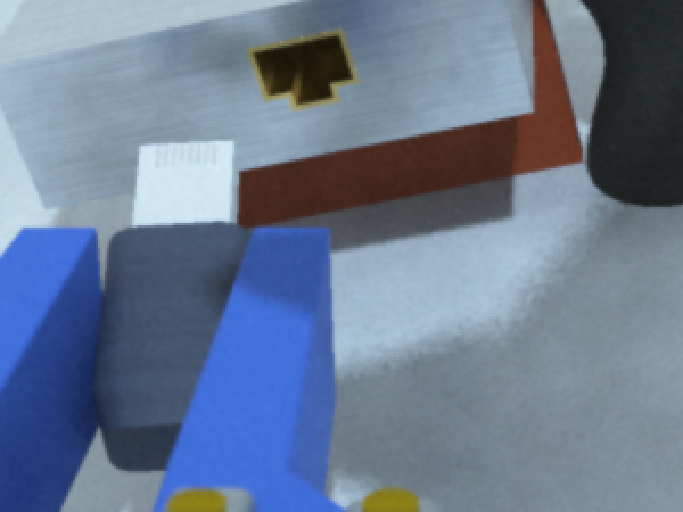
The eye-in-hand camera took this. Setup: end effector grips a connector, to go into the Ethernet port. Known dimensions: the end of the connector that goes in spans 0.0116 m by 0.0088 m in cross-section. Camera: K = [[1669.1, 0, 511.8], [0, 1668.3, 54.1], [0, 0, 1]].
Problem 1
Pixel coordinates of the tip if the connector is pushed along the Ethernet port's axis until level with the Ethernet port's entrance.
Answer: (210, 99)
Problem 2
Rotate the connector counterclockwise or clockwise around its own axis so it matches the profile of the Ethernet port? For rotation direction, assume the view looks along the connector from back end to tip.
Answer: Counterclockwise
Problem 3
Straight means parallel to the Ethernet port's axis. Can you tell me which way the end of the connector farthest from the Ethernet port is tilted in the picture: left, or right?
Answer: Right
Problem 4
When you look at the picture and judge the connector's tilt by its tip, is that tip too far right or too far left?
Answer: The tip is too far left.
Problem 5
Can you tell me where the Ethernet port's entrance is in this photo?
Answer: (303, 65)
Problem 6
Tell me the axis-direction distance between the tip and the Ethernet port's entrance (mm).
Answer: 15.3 mm
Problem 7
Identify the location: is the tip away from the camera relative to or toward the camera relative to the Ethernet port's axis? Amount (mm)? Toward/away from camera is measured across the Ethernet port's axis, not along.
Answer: Away, 9.0 mm
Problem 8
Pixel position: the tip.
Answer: (190, 159)
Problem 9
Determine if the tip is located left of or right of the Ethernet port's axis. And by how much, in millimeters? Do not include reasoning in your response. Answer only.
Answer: Left, 10.7 mm
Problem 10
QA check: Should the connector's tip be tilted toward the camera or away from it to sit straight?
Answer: The tip should be tilted 14° away from the camera.
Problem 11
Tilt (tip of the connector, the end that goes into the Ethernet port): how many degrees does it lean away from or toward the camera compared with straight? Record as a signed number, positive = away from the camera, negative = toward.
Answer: -14°
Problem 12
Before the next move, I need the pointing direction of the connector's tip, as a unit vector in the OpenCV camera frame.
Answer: [-0.08, -0.70, 0.71]
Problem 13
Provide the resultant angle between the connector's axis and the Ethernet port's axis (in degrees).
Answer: 17°
